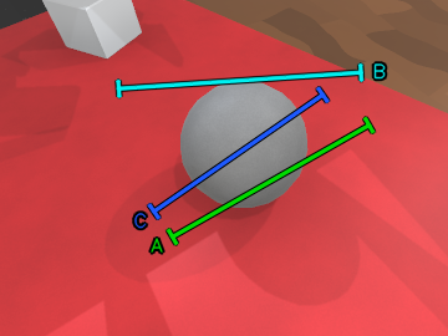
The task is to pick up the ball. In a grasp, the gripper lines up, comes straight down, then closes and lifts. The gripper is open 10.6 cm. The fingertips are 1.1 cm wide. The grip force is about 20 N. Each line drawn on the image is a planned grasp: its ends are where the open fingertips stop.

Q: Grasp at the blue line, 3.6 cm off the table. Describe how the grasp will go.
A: It's held firmly, and lifts cleanly.
